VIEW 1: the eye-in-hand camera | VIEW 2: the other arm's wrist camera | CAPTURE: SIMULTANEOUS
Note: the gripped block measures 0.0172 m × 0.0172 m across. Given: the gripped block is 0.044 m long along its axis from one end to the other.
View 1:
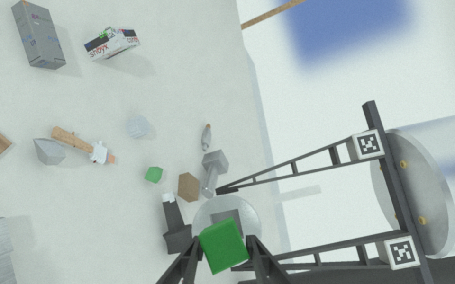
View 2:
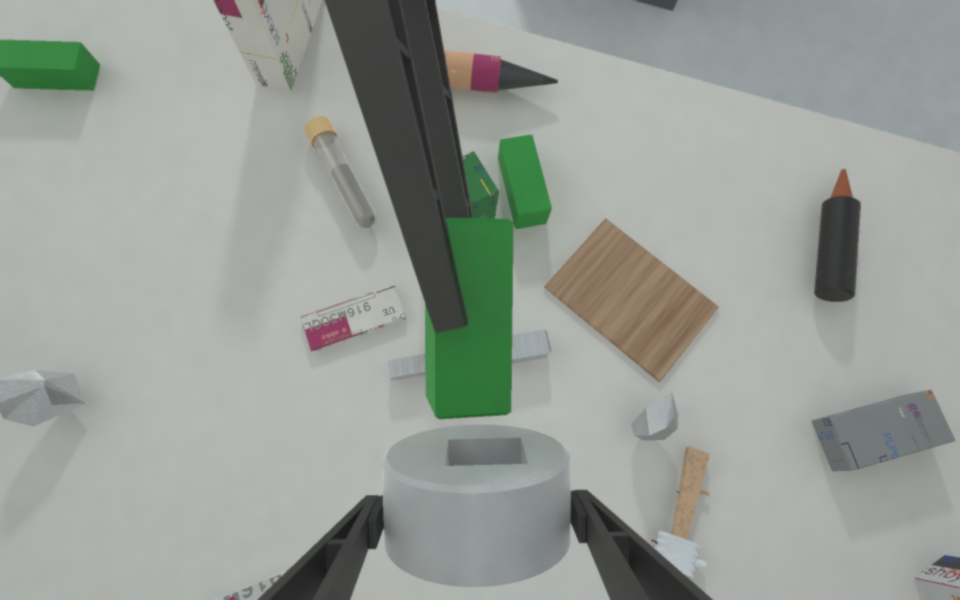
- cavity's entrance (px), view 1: (226, 226)
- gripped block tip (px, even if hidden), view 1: (223, 236)
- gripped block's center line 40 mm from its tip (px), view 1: (223, 246)
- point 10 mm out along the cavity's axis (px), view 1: (226, 228)
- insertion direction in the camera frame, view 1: [0.02, 0.19, 0.98]
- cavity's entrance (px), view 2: (485, 450)
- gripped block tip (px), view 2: (466, 407)
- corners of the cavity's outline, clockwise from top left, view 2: (448, 439), (520, 437), (527, 463), (444, 465)
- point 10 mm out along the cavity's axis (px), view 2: (484, 408)
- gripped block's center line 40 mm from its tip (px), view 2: (466, 236)
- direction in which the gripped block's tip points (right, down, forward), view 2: [-0.01, 0.99, 0.11]
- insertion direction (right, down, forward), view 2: [0.02, 1.00, 0.08]
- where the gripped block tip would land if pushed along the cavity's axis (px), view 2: (467, 447)
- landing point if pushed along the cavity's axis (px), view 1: (224, 234)
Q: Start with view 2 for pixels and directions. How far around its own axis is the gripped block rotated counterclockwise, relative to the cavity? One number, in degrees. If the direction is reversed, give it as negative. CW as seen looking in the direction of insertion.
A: 12
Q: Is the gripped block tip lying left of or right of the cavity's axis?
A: left
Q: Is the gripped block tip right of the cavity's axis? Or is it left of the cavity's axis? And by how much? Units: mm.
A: left, 4 mm
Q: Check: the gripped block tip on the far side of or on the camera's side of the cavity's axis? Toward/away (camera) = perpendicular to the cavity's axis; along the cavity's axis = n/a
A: far side
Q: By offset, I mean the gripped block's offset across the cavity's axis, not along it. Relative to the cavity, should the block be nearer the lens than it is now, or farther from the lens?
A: Nearer
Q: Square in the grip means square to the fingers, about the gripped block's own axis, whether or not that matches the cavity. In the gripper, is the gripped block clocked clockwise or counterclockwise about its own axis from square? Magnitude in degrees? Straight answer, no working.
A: counterclockwise, 23°
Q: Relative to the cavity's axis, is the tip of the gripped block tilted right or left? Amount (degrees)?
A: left, 1°
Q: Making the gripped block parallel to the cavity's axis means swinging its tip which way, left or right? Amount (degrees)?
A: right, 1°
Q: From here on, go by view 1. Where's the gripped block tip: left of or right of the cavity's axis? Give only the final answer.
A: left
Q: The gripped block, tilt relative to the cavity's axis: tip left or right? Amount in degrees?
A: left, 1°
